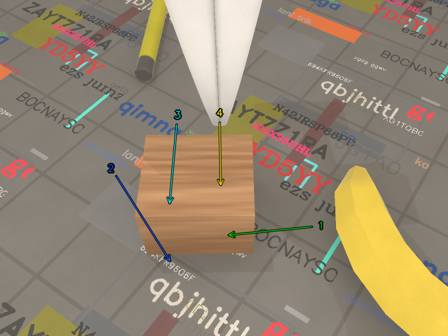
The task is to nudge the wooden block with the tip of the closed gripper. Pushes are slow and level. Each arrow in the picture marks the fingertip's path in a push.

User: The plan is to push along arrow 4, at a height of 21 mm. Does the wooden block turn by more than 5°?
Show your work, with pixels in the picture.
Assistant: The push goes from (219, 122) to (220, 184).
In the picture, it goes mostly down.
The center of mass is at (199, 194).
The push's line passes right of the center of mass.
Pushing down, right of the center of mass, turns it clockwise.
Answer: Yes
